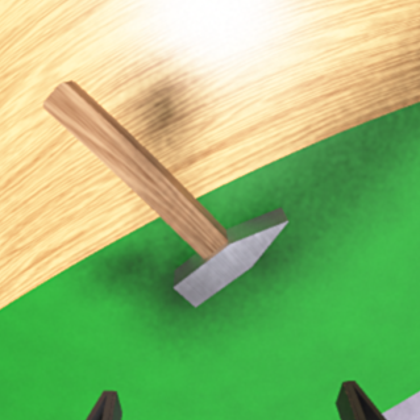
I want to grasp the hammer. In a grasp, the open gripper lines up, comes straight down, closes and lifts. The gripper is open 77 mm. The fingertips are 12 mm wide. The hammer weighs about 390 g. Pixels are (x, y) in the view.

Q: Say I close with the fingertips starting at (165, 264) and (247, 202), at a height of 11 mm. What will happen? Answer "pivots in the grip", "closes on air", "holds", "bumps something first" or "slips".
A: holds
